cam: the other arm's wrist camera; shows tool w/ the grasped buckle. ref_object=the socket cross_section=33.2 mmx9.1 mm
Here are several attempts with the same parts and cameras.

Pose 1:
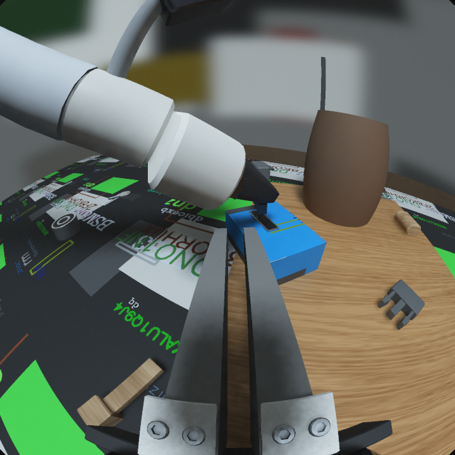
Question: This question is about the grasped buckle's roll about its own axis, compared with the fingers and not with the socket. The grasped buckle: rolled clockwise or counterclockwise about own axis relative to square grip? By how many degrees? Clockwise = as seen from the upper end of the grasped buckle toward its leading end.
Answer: Clockwise, 20 deg
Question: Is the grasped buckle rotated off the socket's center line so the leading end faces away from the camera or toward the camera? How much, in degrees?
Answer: Toward, 6 deg
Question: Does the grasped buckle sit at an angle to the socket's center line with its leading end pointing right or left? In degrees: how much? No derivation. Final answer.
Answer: Right, 3 deg
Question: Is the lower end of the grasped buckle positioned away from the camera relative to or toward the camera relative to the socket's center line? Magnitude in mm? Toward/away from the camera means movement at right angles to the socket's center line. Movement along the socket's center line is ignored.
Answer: Away, 6 mm
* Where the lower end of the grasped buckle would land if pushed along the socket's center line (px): (259, 215)
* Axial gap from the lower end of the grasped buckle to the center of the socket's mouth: 7 mm

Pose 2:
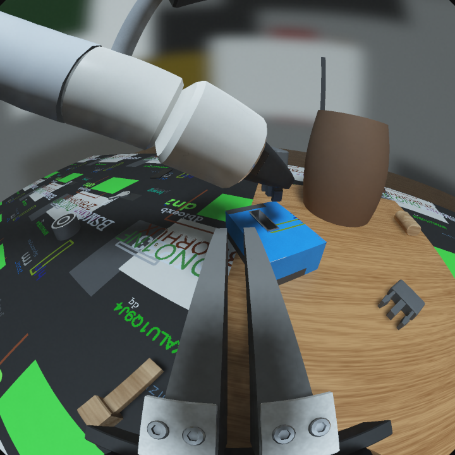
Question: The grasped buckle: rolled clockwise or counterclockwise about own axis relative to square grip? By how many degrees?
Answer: Clockwise, 12 deg
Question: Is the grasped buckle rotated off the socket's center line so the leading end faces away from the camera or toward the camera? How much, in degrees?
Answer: Toward, 5 deg
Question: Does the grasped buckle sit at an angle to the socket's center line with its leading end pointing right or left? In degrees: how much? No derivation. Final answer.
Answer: 0 deg
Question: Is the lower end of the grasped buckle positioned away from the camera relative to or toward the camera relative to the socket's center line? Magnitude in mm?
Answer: Away, 3 mm
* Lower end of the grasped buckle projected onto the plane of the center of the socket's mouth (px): (268, 217)
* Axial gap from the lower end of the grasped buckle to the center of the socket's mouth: 22 mm

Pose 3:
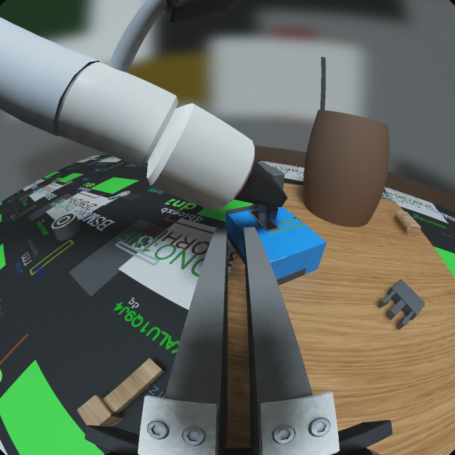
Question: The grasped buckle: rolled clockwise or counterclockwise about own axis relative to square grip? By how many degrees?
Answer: Counterclockwise, 1 deg
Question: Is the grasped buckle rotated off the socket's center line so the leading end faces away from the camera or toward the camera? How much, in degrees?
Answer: 0 deg
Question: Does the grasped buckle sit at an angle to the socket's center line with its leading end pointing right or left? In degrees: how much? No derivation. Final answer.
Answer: Left, 1 deg
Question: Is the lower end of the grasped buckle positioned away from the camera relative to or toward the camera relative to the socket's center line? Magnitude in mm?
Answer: 0 mm
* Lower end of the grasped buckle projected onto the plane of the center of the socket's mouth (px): (263, 219)
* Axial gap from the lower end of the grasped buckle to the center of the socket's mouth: 8 mm

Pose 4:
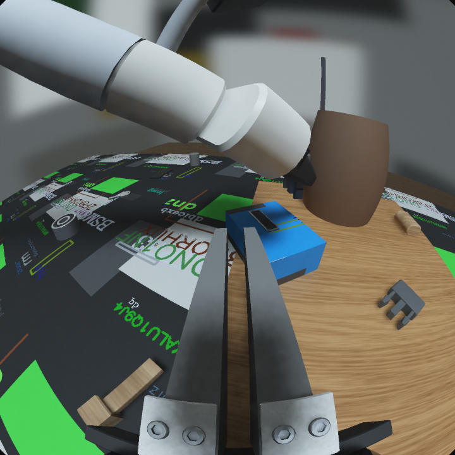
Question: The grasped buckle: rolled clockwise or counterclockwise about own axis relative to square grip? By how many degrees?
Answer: Clockwise, 15 deg
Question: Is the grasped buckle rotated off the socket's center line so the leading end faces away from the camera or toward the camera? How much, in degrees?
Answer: Toward, 1 deg
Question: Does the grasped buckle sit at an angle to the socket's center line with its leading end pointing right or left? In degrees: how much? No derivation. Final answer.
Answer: 0 deg
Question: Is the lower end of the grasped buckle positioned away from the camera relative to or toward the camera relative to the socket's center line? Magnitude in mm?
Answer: Away, 21 mm
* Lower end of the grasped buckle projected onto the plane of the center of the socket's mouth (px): (289, 211)
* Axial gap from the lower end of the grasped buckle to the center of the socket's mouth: 20 mm

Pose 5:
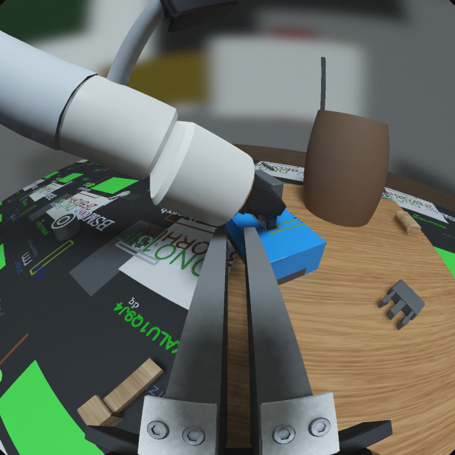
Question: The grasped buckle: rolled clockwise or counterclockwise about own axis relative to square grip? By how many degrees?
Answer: 0 deg
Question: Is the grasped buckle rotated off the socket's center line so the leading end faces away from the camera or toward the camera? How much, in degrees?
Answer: 0 deg
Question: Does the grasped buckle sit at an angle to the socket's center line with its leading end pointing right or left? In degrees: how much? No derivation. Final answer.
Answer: 0 deg
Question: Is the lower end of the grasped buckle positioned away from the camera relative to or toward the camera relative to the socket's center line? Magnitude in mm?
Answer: 0 mm
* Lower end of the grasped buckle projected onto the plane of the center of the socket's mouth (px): (263, 219)
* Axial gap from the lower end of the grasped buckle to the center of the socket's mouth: 0 mm

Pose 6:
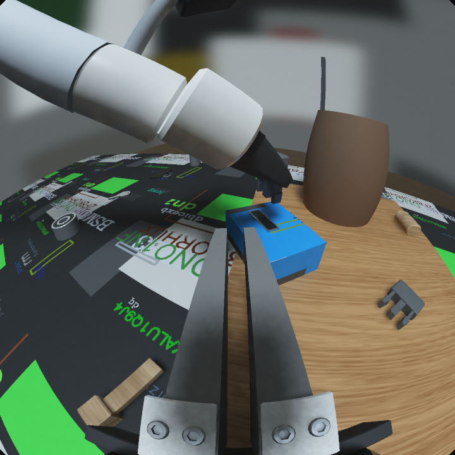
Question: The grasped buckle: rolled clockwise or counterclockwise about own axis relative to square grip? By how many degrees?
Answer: 0 deg
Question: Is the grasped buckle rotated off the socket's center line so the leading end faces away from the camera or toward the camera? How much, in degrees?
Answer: Away, 1 deg
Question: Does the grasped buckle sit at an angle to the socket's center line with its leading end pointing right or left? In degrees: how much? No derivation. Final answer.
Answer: Left, 1 deg
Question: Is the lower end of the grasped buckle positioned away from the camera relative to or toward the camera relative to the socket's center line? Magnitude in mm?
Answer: Away, 8 mm
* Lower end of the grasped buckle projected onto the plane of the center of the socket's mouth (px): (266, 215)
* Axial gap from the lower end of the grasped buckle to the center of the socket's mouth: 19 mm

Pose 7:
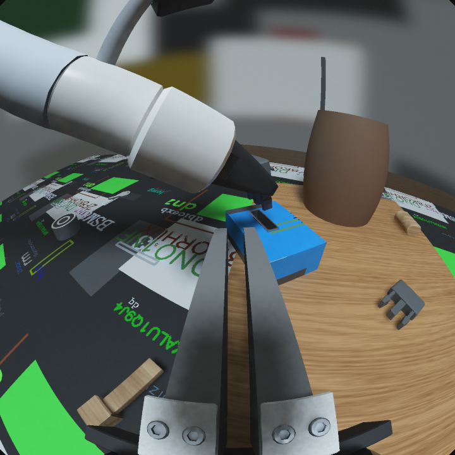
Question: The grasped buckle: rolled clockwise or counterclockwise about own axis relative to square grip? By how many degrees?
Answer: 0 deg
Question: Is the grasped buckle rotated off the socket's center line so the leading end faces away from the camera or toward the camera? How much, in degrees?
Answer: Away, 2 deg
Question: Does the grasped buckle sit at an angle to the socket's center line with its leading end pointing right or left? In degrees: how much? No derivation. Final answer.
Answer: Right, 11 deg
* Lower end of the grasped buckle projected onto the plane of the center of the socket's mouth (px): (258, 218)
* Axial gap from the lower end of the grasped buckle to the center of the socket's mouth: 16 mm

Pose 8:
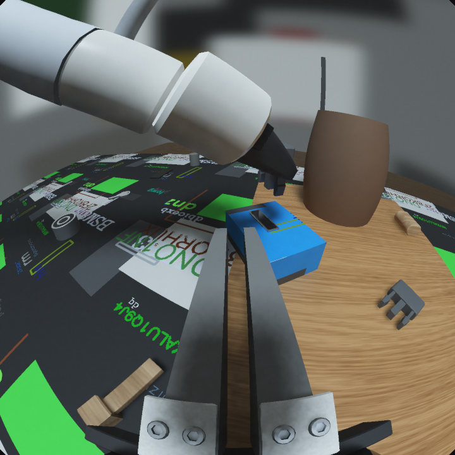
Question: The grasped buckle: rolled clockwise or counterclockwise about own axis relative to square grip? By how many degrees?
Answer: 0 deg
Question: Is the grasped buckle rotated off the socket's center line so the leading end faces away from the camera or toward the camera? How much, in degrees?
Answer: Away, 3 deg
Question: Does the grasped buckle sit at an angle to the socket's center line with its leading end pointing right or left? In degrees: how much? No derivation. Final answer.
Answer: Left, 4 deg
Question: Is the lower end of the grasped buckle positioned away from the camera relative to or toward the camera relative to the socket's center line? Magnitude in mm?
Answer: Away, 3 mm
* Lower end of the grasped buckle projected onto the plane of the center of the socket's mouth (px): (267, 217)
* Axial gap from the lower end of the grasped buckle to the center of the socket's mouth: 29 mm
